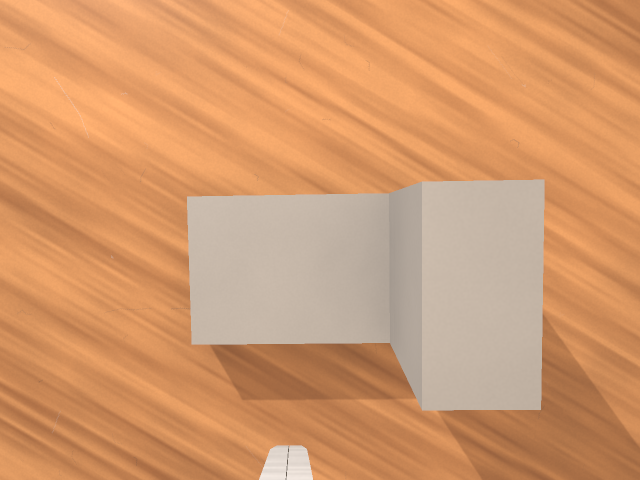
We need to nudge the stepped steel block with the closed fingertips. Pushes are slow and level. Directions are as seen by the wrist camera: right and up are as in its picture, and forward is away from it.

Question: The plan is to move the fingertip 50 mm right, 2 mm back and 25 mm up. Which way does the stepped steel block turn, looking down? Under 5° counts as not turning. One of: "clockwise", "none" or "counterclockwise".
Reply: counterclockwise

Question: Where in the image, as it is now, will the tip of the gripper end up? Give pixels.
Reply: (499, 356)

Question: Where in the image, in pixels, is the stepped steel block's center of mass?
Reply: (382, 272)
